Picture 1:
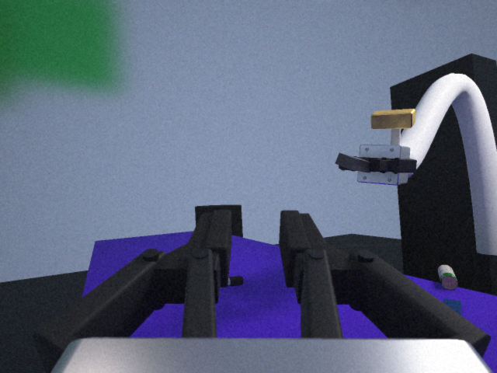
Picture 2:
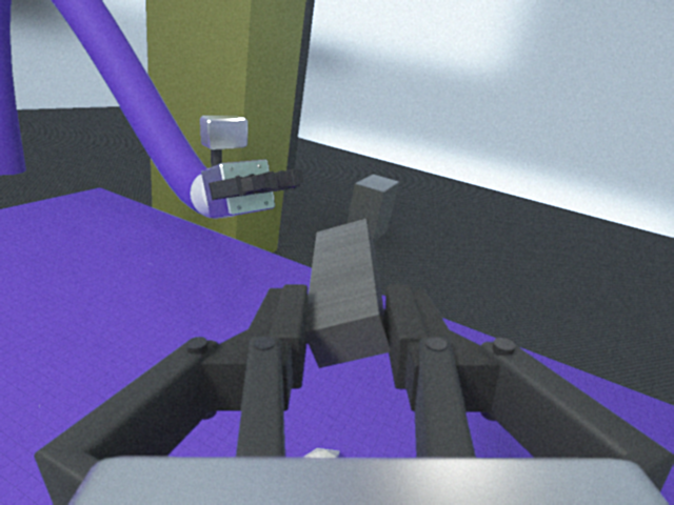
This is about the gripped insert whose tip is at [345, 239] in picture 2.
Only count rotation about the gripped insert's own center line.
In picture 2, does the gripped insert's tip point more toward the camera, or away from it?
Away
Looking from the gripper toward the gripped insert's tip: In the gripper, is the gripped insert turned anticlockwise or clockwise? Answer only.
Anticlockwise
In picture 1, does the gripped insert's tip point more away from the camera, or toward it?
Toward
